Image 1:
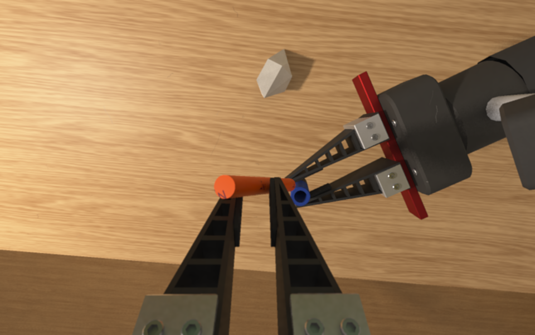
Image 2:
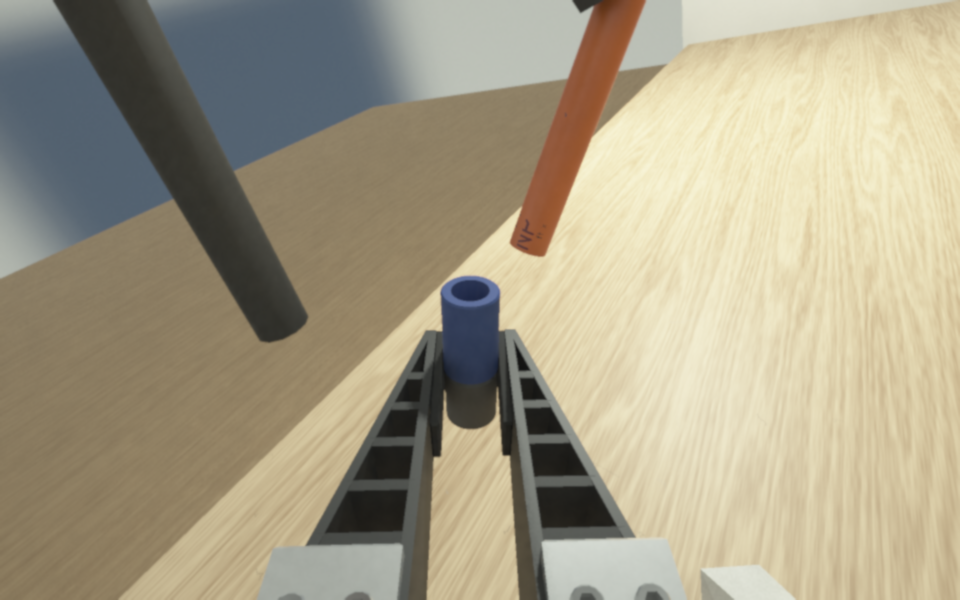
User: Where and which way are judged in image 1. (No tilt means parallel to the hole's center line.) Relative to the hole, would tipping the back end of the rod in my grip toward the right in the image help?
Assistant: Yes
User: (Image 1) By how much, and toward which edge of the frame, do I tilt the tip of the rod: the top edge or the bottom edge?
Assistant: 12° toward the top edge
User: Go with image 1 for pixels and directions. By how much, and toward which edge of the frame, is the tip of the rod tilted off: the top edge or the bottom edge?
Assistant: 12° toward the bottom edge
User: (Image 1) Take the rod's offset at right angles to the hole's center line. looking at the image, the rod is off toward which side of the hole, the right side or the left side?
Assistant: the left side
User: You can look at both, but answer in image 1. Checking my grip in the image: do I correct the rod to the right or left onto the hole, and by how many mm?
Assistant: Right, 7.3 mm
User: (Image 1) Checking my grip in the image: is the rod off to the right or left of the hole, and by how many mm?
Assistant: Left, 7.3 mm
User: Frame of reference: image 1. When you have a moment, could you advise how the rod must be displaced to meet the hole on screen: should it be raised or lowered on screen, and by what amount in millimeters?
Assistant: Lowered, 9.6 mm
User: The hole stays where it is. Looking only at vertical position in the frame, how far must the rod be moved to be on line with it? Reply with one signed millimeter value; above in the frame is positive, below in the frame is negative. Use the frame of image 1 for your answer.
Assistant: -9.6 mm
